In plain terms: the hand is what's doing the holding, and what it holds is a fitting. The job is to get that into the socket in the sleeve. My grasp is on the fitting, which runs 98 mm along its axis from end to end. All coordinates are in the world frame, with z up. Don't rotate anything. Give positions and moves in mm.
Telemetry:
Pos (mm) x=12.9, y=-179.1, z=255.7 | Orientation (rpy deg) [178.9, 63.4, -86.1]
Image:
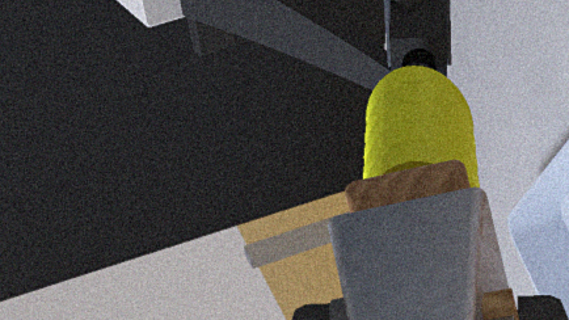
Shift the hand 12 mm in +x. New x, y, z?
x=24.9, y=-179.1, z=255.7
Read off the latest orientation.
[178.9, 63.4, -86.1]
